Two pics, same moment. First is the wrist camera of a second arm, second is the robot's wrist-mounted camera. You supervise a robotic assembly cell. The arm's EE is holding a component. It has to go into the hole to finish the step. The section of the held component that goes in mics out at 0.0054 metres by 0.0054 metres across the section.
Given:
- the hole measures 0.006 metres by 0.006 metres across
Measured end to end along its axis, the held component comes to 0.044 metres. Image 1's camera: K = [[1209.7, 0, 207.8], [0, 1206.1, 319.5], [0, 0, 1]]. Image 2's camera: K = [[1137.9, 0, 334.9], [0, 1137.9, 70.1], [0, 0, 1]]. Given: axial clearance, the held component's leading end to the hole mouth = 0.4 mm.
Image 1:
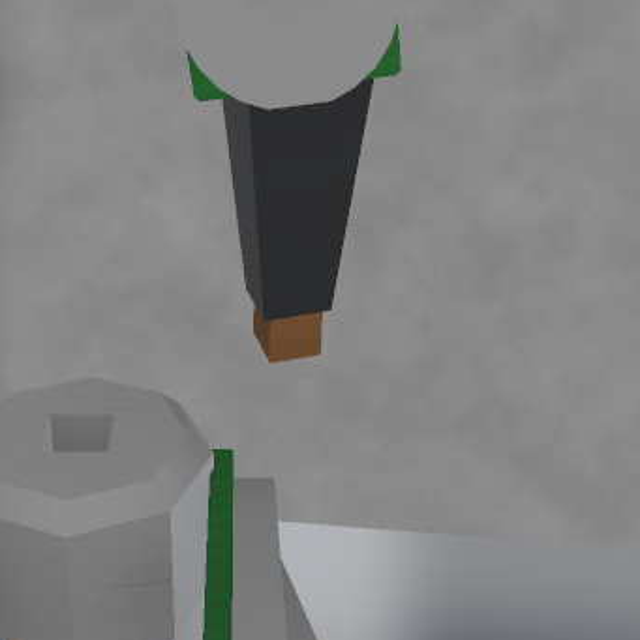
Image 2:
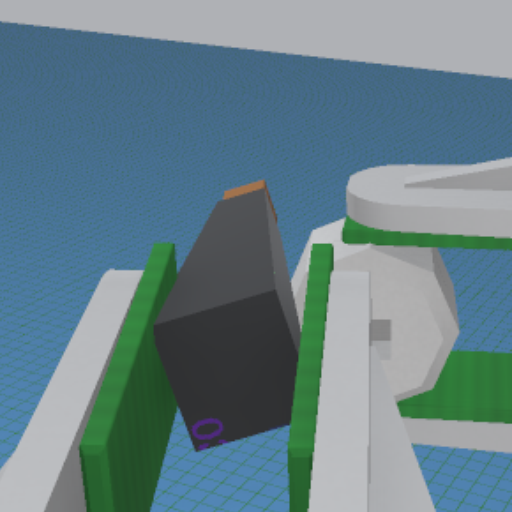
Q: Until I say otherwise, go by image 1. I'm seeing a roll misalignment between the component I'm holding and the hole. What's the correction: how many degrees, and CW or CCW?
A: 16.1° CW
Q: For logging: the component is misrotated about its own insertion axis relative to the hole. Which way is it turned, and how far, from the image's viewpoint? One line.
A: counterclockwise 16.1 degrees
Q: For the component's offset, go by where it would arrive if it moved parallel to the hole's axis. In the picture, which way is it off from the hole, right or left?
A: right
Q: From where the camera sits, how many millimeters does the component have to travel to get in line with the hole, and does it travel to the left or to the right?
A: 20.3 mm, to the left
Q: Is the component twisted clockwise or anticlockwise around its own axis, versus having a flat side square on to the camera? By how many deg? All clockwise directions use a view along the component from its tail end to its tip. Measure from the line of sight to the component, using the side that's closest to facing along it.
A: anticlockwise, 18.7 degrees
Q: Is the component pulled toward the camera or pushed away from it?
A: pushed
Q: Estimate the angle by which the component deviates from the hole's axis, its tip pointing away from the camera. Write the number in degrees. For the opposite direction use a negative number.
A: 4.7
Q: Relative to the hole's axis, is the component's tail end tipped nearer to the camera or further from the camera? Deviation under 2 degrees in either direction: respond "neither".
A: nearer
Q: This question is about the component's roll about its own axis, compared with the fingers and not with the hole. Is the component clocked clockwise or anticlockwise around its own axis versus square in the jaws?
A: anticlockwise
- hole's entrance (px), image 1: (78, 433)
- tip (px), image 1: (286, 345)
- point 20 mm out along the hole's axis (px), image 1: (62, 234)
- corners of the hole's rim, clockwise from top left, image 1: (49, 414), (113, 414), (107, 452), (40, 451)
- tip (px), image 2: (250, 203)
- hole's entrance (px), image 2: (368, 339)
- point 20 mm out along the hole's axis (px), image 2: (366, 420)
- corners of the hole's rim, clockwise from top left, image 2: (346, 319), (391, 319), (391, 360), (346, 359)
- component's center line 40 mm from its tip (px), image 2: (236, 353)
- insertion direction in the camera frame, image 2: [0.04, -0.24, 0.97]
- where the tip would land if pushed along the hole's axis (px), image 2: (251, 202)
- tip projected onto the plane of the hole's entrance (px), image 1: (286, 348)
